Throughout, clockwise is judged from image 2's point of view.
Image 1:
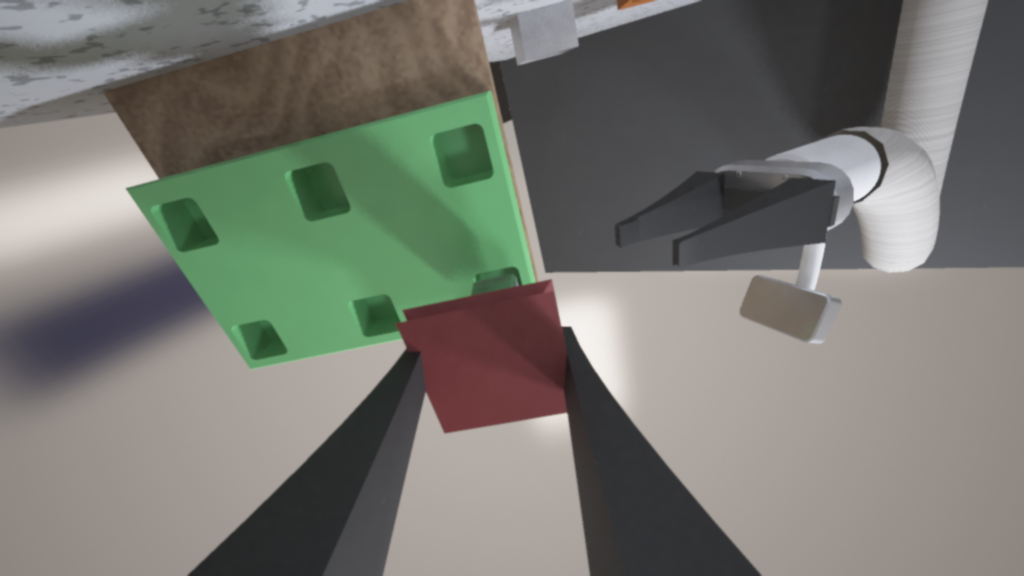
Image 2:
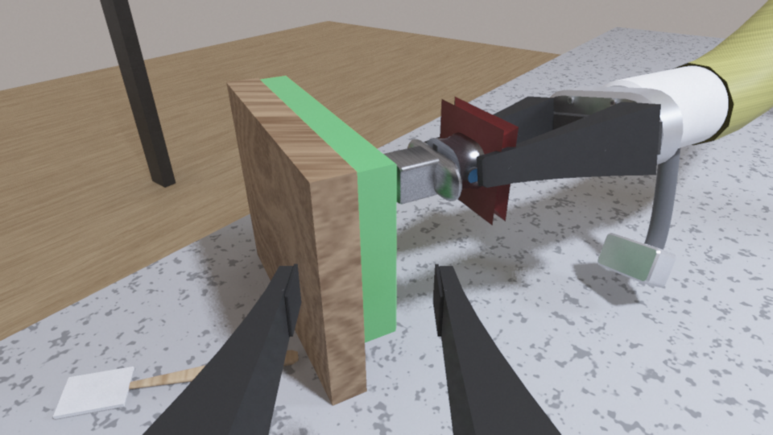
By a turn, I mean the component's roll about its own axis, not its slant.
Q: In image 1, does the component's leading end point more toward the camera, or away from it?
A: away
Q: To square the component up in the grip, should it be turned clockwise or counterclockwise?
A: counterclockwise
